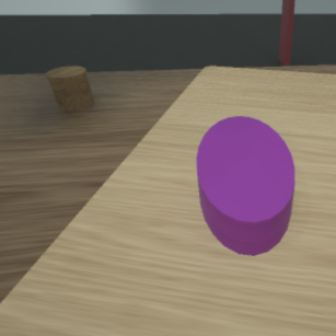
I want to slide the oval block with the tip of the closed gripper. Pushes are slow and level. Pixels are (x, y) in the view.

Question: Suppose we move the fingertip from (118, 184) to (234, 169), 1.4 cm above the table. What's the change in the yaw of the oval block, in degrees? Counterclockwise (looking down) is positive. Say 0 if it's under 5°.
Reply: 0
